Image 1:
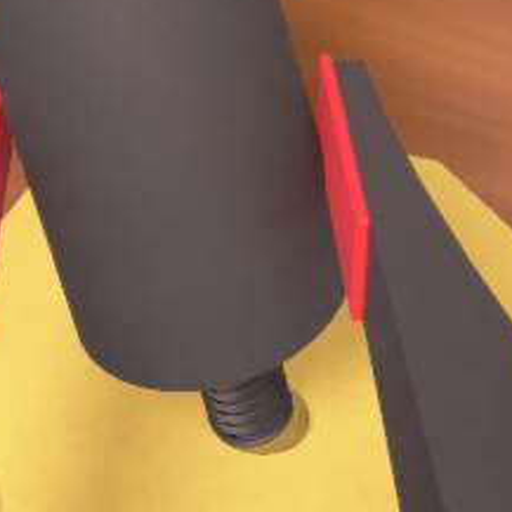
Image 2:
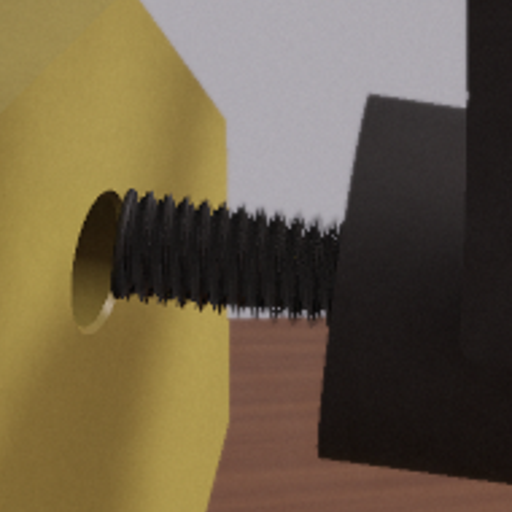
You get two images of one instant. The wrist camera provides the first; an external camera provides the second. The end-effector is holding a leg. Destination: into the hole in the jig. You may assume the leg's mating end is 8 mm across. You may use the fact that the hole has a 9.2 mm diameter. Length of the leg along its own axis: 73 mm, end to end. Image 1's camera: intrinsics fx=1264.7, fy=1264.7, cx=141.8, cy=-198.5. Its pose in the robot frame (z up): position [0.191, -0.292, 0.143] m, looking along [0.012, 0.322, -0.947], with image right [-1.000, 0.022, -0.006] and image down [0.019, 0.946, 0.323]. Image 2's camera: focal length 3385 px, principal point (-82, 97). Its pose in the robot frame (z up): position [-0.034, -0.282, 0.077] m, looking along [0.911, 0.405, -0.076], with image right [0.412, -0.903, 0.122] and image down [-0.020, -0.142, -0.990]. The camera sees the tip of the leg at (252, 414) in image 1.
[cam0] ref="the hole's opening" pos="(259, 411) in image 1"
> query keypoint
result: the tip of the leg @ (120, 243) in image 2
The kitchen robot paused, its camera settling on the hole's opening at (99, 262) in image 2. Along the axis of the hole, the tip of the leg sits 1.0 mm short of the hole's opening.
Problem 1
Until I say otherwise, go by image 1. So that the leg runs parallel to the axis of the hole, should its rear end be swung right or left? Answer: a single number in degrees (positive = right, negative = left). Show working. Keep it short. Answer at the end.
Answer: Tip at (252, 414)
30 mm back along its center line: (169, 141)
If it were straight, that would be at (254, 131)
The difference has a component of 85.1 px left
At about 11.93 px/mm, that's 85.1 / 11.93 = 7.1 mm
Its rear end leans asin(7.1 / 30) = 14° that way, so its tip points right
=> +14
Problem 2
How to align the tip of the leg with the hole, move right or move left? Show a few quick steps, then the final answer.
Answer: Tip at (252, 414), hole at (259, 411)
Gap along the axis ≈ 1.0 mm
Pushed straight in, it lands at (252, 423)
Its miss has a component of 7.3 px left
Scale that way ≈ 10.9 px/mm
Offset = 7.3 / 10.9 = 0.7 mm
=> right
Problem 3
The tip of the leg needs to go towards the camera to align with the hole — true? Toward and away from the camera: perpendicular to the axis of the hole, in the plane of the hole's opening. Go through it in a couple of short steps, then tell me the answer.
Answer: Image 1: tip at (252, 414), hole at (259, 411)
Image 2: tip at (120, 243), hole at (99, 262)
Let g be the gap along the axis, d the offset away from image 1's camera, and s the offset to the right in image 1
s ≈ -0.7 mm
In image 1 it looks -0.3 mm out along the axis: 0.71 g + 0.7 d = -0.3
In image 2 it looks -1.6 mm across the axis (down is positive): 1.0 d + 0.04 s = -1.6
Solving: g = 1.1 mm, d = -1.6 mm
=> no
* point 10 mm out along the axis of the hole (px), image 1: (260, 323)
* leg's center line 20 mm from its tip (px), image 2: (411, 285)
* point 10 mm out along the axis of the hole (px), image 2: (236, 286)
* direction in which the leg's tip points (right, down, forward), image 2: [-0.98, -0.13, 0.18]
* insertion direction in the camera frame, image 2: [-0.90, -0.14, 0.41]
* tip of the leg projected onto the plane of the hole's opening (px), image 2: (106, 240)
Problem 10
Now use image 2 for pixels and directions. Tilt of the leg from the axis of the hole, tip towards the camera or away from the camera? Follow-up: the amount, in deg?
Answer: towards, 14°
